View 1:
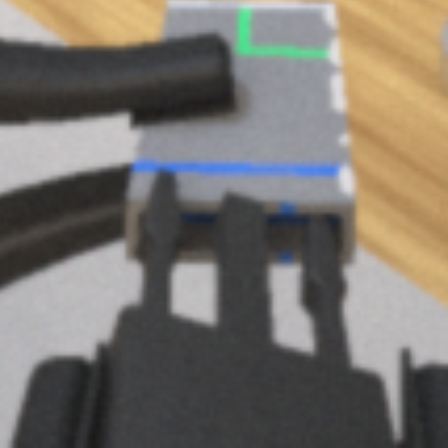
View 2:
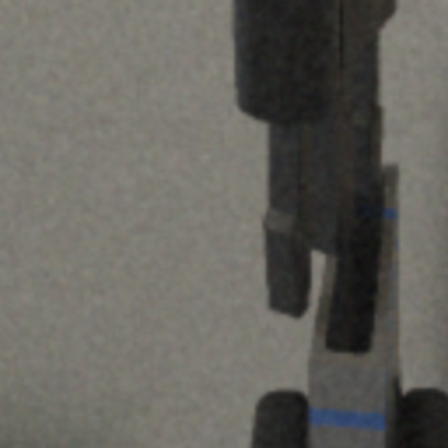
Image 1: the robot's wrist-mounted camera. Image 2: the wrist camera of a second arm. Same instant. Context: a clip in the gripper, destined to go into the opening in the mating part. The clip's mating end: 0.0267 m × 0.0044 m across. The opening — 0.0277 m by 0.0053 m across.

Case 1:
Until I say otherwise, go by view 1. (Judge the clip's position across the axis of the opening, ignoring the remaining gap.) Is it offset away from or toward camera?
Toward

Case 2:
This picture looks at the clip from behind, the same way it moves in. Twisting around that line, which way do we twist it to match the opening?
Counterclockwise.

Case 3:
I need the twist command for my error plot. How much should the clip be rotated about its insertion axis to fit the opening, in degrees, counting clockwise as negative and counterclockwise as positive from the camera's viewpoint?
18°

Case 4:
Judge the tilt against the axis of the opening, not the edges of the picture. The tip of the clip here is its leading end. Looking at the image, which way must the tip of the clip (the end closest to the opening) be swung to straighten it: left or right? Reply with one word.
right

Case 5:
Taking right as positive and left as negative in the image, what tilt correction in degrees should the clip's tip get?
4°
